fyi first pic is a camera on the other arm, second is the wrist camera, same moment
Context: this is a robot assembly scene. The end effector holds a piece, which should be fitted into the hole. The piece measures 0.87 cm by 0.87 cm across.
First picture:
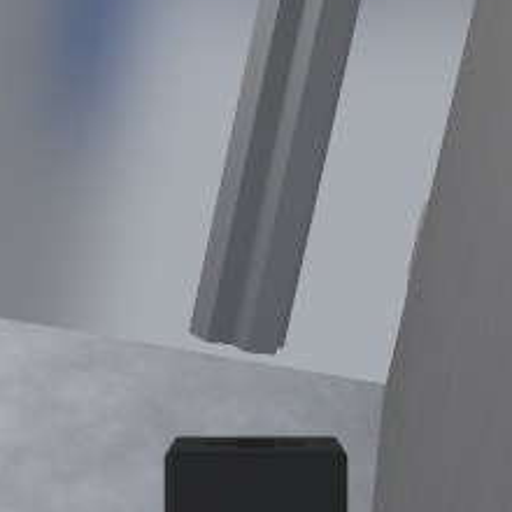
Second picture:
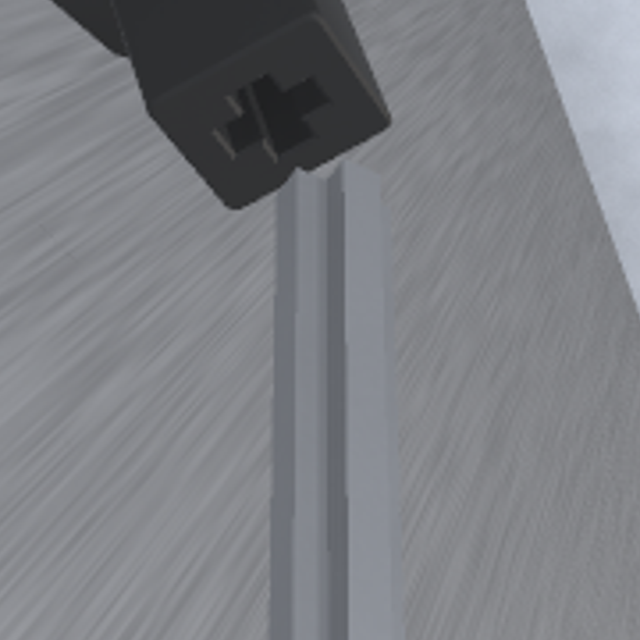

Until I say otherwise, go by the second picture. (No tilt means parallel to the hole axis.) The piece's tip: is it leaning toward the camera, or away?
away
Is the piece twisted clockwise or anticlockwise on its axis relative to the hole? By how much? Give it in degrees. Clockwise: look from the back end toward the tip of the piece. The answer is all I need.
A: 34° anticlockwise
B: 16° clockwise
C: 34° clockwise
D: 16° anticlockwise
A
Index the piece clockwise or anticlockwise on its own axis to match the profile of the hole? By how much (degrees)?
Clockwise, 34°
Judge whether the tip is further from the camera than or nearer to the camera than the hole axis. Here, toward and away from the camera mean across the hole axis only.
Further
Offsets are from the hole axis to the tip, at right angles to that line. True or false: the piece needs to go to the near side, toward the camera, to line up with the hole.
True
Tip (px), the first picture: (236, 340)
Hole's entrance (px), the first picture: (256, 443)
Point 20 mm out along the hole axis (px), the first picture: (256, 229)
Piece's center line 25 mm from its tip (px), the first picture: (292, 81)
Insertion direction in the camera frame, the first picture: [0.00, 1.00, -0.03]
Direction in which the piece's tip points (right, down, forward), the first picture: [-0.21, 0.97, 0.14]
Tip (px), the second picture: (333, 201)
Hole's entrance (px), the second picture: (273, 118)
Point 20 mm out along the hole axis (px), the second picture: (339, 294)
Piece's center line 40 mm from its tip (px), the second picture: (336, 598)
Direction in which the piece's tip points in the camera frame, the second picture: [-0.02, -0.75, 0.66]
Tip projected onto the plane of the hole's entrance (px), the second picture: (302, 120)
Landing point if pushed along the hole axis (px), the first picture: (236, 441)
